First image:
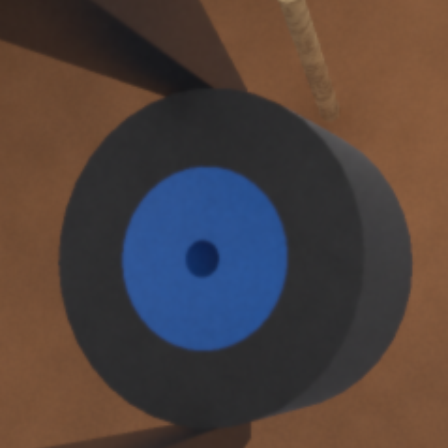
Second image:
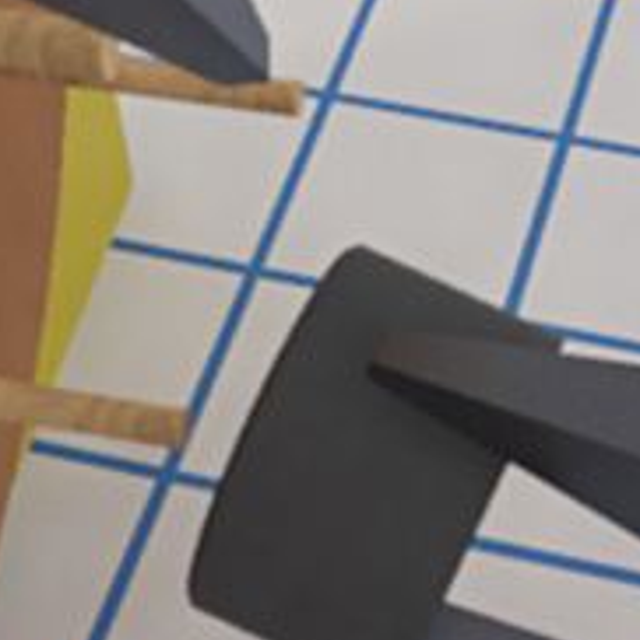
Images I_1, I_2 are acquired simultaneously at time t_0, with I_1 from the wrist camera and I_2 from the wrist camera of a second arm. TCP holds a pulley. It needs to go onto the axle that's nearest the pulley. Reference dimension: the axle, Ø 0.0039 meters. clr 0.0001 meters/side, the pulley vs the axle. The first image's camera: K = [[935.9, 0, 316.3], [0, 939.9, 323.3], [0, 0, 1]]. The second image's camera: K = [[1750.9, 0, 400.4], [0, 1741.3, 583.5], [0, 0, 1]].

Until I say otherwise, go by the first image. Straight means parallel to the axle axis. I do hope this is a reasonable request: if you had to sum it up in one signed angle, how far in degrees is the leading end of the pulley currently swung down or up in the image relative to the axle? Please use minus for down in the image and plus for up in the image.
+13°
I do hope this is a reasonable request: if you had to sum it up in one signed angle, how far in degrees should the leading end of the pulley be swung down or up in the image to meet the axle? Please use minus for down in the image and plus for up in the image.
-13°
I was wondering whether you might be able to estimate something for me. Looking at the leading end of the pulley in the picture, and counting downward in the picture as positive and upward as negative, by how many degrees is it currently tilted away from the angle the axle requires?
-13°
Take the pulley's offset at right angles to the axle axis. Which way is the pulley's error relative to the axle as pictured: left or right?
Right
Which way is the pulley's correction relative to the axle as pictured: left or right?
Left
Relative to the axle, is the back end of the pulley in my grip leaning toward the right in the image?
No
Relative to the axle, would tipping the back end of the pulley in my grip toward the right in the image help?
Yes
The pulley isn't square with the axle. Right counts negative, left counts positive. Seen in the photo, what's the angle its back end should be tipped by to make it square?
-11°
